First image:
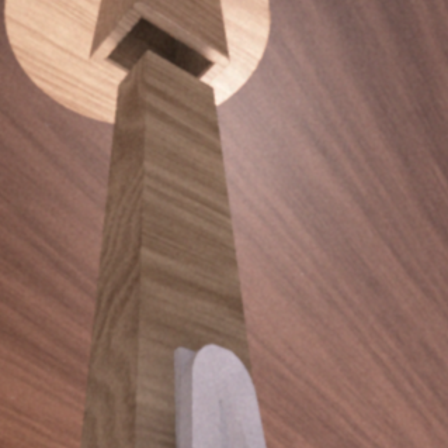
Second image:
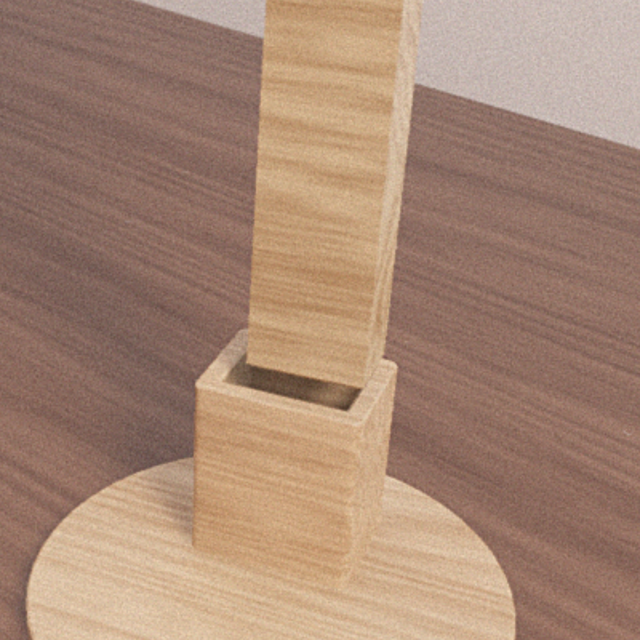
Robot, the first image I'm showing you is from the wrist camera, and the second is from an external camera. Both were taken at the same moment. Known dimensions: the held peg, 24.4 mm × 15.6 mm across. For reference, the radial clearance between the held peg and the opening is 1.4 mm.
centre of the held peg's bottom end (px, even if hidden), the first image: (166, 84)
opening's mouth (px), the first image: (159, 61)
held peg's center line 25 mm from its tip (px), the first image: (167, 144)
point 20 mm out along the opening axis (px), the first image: (158, 105)
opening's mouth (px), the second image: (298, 373)
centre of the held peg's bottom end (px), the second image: (315, 361)
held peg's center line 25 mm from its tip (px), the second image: (325, 249)
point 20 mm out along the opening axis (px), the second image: (303, 287)
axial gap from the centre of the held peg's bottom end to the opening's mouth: 5.2 mm
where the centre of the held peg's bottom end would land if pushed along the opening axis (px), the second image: (314, 383)
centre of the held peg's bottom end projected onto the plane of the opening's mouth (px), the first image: (166, 73)
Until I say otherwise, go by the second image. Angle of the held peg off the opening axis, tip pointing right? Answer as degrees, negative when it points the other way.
-0.4
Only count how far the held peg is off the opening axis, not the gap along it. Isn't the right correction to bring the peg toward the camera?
No
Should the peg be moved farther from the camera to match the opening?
Yes
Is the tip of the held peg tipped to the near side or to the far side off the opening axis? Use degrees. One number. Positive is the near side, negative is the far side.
1.4
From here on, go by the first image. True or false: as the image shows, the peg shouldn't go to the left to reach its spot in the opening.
False
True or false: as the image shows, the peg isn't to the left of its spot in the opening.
True
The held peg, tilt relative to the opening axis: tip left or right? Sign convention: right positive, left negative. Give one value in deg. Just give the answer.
-0.8
